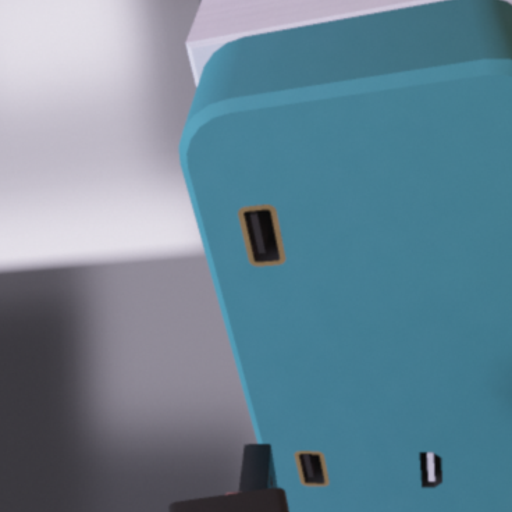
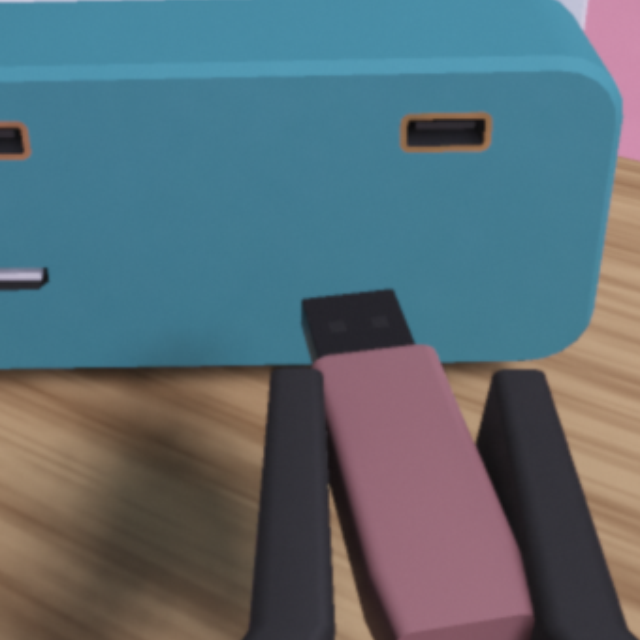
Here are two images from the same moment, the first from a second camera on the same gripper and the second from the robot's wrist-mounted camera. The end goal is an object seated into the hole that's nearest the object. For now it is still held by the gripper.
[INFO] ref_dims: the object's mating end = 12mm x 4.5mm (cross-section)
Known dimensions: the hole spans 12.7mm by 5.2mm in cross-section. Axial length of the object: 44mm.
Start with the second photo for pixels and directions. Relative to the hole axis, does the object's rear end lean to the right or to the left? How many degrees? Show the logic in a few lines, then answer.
Leading end at [346, 305]
30 mm back along its center line: [415, 510]
If it were straight, that would be at [366, 503]
The difference has a component of 46.6 px to the right
At about 9.82 px/mm, that's 46.6 / 9.82 = 4.7 mm
Its rear end leans asin(4.7 / 30) = 9° that way, so its leading end points to the left
So: Right, 9 degrees
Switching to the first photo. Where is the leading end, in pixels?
[261, 469]
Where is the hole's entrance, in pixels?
[262, 236]
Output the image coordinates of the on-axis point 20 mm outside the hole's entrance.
[252, 305]
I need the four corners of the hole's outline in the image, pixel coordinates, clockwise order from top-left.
[243, 211], [270, 208], [280, 260], [254, 262]
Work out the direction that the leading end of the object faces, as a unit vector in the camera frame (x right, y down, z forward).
[0.20, -0.52, 0.83]
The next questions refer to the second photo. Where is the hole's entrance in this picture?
[445, 132]
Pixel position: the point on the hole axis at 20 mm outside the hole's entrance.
[466, 203]
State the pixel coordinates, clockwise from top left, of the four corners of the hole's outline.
[407, 119], [486, 117], [483, 145], [406, 147]
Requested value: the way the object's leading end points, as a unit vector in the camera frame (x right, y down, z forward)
[-0.17, -0.49, 0.86]
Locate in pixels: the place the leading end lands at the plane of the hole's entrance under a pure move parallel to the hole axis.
[330, 136]
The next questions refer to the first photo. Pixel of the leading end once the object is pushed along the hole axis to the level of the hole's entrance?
[279, 306]
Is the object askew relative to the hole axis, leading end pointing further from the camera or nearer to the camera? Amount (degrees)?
Further, 10 degrees
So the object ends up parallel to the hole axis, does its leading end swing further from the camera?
No
